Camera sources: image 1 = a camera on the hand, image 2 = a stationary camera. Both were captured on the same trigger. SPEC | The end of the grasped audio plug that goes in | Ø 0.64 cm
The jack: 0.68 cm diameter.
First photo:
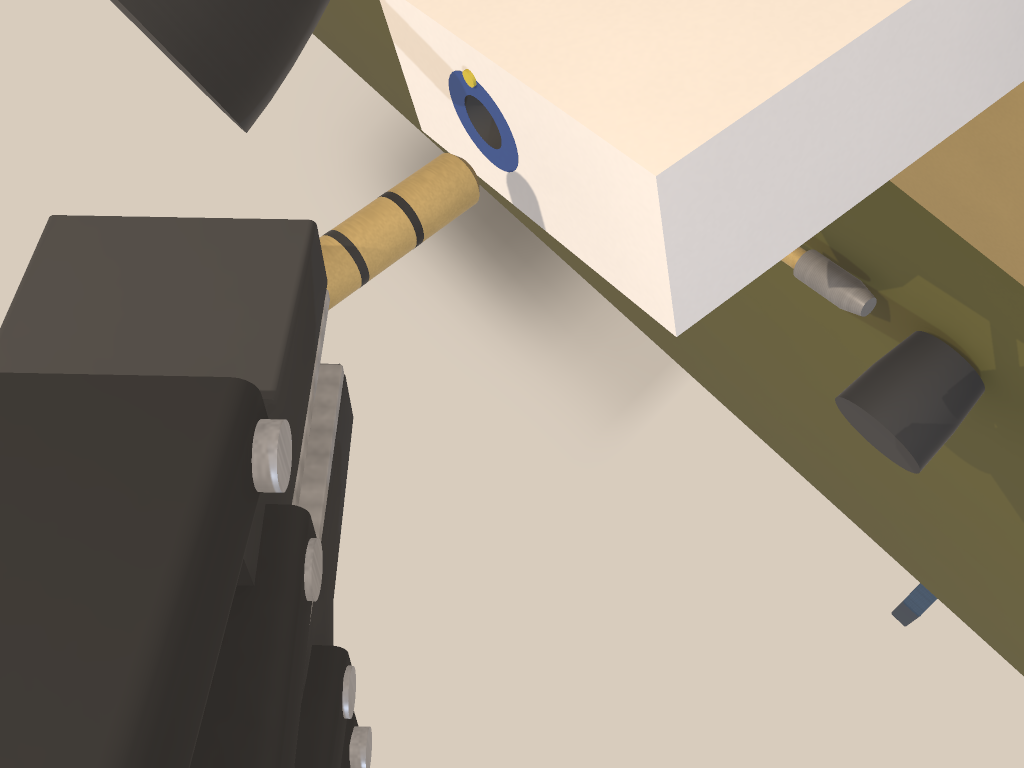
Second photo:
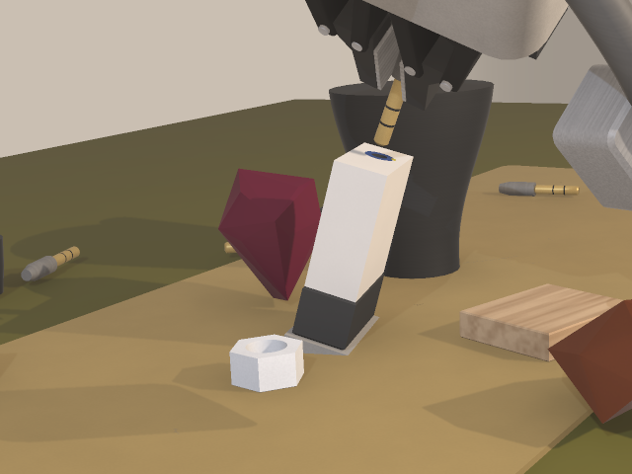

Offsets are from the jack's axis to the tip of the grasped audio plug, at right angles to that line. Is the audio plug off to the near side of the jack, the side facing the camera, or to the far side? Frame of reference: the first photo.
near

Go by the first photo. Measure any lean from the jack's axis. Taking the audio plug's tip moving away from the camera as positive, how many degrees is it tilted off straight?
12°

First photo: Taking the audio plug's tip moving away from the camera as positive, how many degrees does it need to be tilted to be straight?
-12°

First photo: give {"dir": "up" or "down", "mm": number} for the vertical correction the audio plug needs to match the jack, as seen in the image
{"dir": "up", "mm": 3.6}

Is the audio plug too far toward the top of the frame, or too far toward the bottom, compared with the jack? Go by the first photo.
Too far toward the bottom
